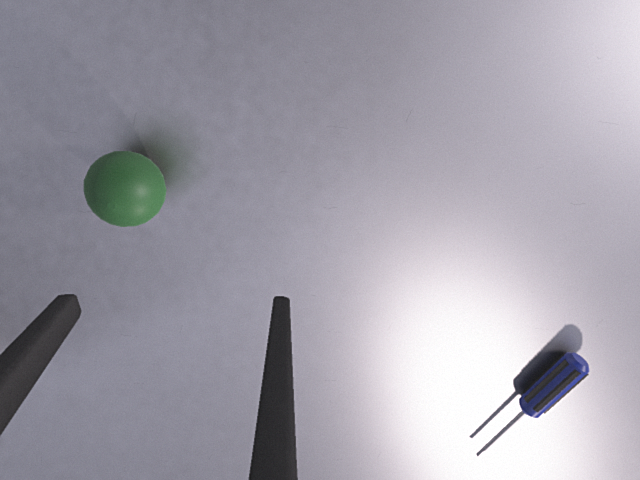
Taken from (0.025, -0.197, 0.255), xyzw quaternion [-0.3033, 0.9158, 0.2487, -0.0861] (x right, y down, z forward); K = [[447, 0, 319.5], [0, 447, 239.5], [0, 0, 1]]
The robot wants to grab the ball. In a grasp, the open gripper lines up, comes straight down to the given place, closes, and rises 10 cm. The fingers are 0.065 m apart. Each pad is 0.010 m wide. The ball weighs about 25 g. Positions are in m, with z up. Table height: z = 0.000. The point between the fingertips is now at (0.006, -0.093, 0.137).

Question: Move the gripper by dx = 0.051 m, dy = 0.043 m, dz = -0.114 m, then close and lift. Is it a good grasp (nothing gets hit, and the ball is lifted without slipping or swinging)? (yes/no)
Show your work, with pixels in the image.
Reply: Open fingertips: (54, 180) and (171, 182)
Their height above the table: 0.022 m
Way in: clear.
The fingers overlap it by 0.021 m from their tips.
Width at the pads: 0.041 m
Once gripped, the pads press on it about 10° from head-on.
Weight: about 25 g
Center of mass: (126, 189), 0.005 m horizontally from the middle of where it's gripped
The pads can hold that.
Answer: yes

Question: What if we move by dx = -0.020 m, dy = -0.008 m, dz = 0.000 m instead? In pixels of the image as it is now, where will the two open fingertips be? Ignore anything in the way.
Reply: (143, 315) and (334, 317)

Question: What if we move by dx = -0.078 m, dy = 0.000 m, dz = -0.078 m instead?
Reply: (285, 280) and (405, 281)

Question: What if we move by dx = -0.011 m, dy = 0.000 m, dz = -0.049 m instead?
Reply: (155, 244) and (303, 246)

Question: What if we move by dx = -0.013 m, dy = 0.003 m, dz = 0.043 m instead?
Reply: (46, 436) and (292, 437)
